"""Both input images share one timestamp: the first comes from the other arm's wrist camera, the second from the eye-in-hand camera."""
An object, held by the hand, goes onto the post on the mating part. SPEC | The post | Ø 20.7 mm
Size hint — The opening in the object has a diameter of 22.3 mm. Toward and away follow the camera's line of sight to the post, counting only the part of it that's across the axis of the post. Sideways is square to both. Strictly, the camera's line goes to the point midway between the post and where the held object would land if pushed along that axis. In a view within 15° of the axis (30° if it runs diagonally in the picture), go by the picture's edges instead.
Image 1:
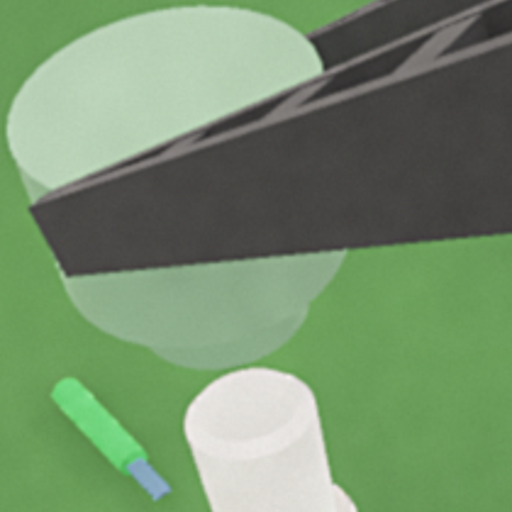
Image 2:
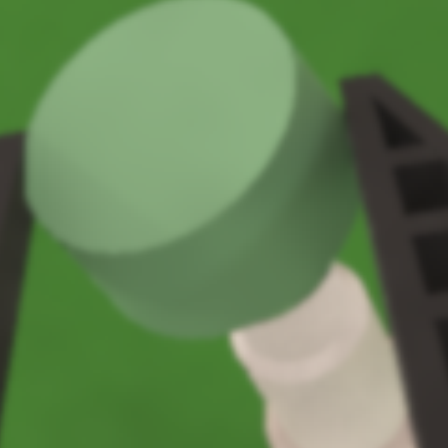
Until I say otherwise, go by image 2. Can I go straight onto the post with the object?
No. Tilt the object's tail end 7° right, pivoting on its leading end. Then slide it straight on.
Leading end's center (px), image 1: (224, 306)
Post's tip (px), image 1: (247, 404)
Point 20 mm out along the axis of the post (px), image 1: (217, 292)
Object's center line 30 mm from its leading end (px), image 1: (166, 106)
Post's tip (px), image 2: (294, 310)
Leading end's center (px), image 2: (259, 242)
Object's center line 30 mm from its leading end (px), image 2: (158, 121)
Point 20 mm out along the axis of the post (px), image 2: (250, 231)
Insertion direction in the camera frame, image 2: [0.35, 0.68, 0.64]
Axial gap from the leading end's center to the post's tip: 17.5 mm
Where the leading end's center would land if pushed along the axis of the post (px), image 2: (297, 311)
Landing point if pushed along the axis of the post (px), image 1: (249, 402)
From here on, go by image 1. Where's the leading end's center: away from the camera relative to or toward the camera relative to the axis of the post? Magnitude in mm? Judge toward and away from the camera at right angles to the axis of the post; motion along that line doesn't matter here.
Away, 0.2 mm
